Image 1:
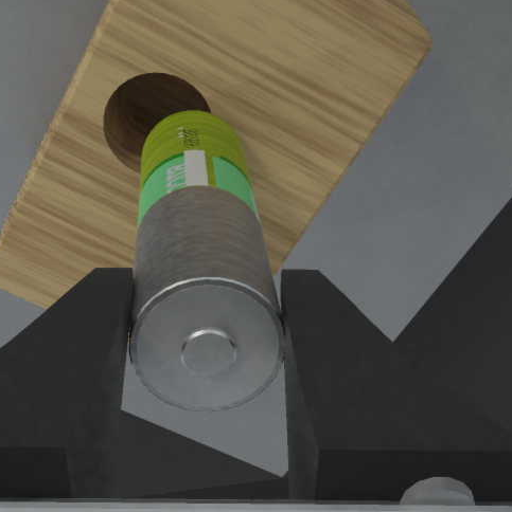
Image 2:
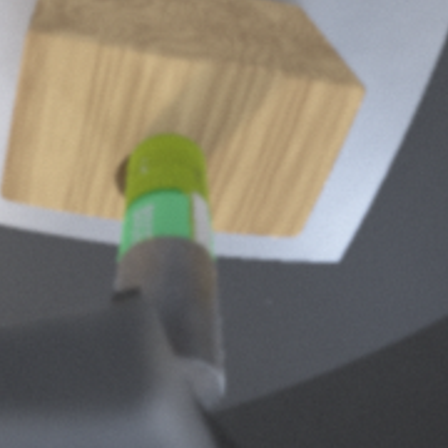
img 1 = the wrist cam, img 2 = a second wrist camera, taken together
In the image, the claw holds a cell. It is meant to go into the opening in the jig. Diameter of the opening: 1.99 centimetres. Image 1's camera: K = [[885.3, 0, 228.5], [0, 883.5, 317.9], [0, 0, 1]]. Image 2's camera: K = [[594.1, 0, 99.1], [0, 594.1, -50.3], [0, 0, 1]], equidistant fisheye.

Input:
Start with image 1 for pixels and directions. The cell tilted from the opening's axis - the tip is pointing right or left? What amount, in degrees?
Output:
left, 3°
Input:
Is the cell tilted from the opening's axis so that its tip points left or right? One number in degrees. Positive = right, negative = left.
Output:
-3
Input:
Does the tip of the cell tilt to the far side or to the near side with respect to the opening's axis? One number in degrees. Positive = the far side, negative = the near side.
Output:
+5
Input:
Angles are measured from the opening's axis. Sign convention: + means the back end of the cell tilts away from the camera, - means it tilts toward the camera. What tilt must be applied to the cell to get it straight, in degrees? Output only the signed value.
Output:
+5
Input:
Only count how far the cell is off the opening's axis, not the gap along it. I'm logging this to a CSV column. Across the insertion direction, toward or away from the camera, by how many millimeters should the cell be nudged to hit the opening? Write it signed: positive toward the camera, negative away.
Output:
3.6
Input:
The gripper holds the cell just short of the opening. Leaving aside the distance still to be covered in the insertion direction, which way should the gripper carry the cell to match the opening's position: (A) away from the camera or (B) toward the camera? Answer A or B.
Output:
B
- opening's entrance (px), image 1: (158, 126)
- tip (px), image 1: (193, 159)
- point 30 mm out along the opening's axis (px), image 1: (145, 201)
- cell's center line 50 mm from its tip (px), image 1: (203, 289)
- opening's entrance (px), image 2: (154, 178)
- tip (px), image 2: (167, 164)
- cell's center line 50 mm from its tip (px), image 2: (165, 322)
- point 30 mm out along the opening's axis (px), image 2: (163, 263)
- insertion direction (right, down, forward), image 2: [0.01, -0.28, 0.96]
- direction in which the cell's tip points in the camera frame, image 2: [0.10, -0.24, 0.97]
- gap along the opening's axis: 4.0 mm
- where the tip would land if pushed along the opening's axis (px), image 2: (165, 154)
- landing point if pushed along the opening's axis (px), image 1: (193, 151)
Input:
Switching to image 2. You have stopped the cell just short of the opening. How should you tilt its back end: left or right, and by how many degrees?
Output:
Right, 5°
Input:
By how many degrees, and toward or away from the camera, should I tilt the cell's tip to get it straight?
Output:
3 degrees, toward the camera.
